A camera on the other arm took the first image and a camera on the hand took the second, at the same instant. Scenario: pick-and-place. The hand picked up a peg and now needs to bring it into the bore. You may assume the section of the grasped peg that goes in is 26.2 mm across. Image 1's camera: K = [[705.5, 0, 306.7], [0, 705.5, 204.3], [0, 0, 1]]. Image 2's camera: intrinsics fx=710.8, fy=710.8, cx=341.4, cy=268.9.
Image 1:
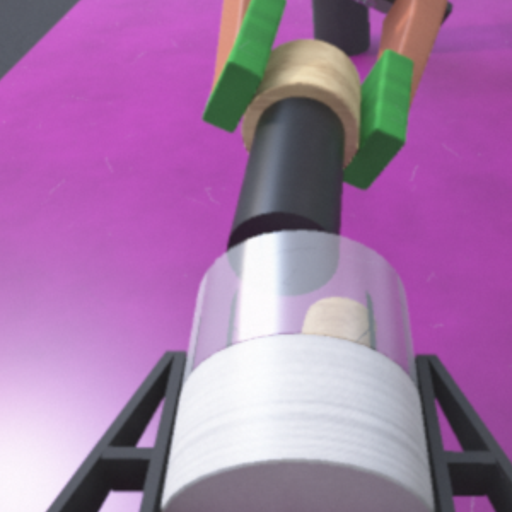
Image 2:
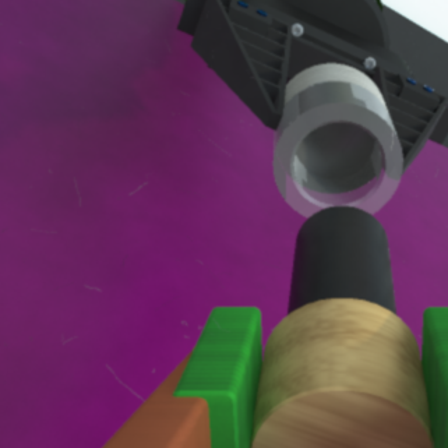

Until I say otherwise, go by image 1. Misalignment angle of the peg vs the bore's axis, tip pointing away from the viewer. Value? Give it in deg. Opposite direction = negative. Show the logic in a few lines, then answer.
Tip at (282, 256)
50 mm back along its center line: (299, 139)
If it were straight, that would be at (288, 134)
The difference has a component of 3.8 px away from the viewer
At about 2.9 px/mm, that's 3.8 / 2.9 = 1.3 mm
Its back end leans asin(1.3 / 50) = 1° that way, so its tip points toward the viewer
Answer: -1
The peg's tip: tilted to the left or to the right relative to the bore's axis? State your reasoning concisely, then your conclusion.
Tip at (282, 256)
50 mm back along its center line: (299, 139)
If it were straight, that would be at (288, 134)
The difference has a component of 10.9 px to the right
At about 3.49 px/mm, that's 10.9 / 3.49 = 3.1 mm
Its back end leans asin(3.1 / 50) = 4° that way, so its tip points to the left
Answer: Left
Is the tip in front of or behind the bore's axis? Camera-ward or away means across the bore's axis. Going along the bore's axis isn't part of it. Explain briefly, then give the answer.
Image 1: tip at (282, 256), bore at (302, 308)
Image 2: tip at (341, 247), bore at (338, 166)
Let g be the gap along the axis, d the offset away from image 1's camera, and s the offset to the right in image 1
s ≈ -4.5 mm
In image 1 it looks 11.8 mm out along the axis: 0.74 g - 0.67 d - 0.01 s = 11.8
In image 2 it looks 22.4 mm out along the axis: 0.39 g + 0.78 d - 0.48 s = 22.4
Solving: g = 27.1 mm, d = 12.4 mm
Answer: Behind
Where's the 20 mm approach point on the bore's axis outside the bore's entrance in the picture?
(303, 237)
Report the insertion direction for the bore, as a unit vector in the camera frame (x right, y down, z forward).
[-0.01, 0.64, -0.77]
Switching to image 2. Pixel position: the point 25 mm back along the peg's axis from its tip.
(341, 296)
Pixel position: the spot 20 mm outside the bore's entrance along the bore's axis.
(342, 194)
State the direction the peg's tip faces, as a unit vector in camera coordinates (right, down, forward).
[0.00, -0.51, 0.86]
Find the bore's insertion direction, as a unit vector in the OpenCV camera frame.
[-0.07, -0.51, 0.86]
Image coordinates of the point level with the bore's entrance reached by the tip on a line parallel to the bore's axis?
(336, 205)
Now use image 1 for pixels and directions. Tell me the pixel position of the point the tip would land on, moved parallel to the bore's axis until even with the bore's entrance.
(277, 349)
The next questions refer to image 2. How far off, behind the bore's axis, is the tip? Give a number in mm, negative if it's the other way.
13.0
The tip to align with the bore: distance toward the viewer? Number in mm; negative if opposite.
13.0
